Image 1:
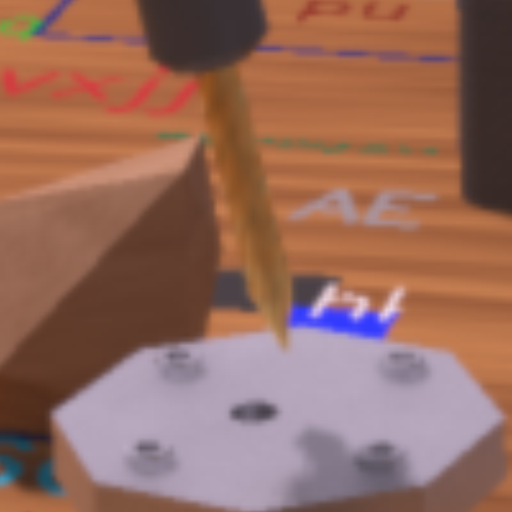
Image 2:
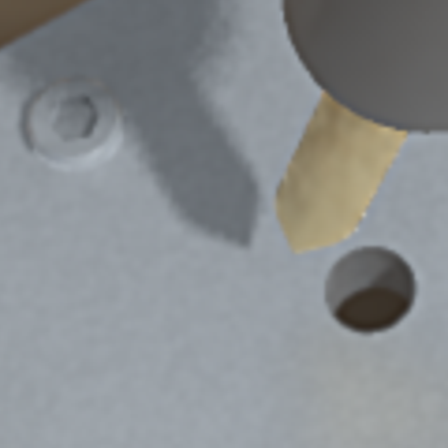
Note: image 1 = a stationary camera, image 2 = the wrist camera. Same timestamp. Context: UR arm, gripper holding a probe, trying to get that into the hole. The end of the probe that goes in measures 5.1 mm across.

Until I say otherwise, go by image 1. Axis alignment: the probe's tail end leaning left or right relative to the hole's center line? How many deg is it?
12 deg left
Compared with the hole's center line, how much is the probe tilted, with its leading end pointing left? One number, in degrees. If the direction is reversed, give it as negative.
-12
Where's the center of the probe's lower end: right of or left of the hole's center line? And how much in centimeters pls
0.39 cm right
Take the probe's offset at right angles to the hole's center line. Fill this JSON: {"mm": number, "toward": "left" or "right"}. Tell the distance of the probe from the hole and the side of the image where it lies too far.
{"mm": 3.9, "toward": "right"}
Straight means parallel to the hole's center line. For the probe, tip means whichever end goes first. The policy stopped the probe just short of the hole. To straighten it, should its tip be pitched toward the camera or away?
Its tip should be pitched away from the camera.
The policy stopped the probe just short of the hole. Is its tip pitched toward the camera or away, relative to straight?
Its tip is pitched toward the camera.
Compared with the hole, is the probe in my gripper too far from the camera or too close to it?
It's too close to the camera.
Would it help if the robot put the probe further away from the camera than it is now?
Yes
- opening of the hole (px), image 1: [254, 412]
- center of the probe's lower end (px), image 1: [285, 349]
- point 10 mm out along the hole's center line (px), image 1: [251, 332]
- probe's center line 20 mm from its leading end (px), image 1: [245, 187]
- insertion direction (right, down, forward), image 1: [0.01, 0.97, 0.25]
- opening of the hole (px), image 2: [370, 289]
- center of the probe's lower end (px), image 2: [297, 247]
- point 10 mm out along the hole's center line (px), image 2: [364, 234]
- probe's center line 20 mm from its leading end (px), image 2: [358, 127]
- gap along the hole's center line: 0.82 cm
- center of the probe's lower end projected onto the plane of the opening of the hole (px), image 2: [304, 291]
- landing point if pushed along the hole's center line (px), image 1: [287, 414]
